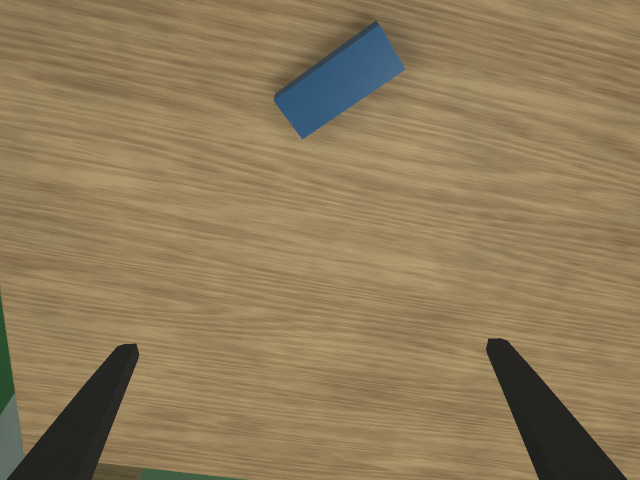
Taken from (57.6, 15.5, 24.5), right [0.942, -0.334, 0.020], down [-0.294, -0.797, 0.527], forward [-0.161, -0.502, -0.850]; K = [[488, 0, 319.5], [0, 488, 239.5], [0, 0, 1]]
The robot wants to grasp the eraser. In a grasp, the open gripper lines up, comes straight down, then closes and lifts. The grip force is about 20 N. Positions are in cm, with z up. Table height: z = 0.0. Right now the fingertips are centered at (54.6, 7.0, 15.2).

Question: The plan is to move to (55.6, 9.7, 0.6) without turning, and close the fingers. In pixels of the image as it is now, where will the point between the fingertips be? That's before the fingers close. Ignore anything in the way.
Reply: (310, 87)

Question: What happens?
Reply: It's held firmly, and lifts cleanly.

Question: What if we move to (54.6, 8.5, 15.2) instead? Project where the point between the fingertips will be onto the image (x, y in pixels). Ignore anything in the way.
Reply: (292, 306)

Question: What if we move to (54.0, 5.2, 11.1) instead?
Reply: (314, 304)

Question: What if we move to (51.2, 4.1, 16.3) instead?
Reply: (235, 476)

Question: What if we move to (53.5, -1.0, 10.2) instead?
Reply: (351, 398)
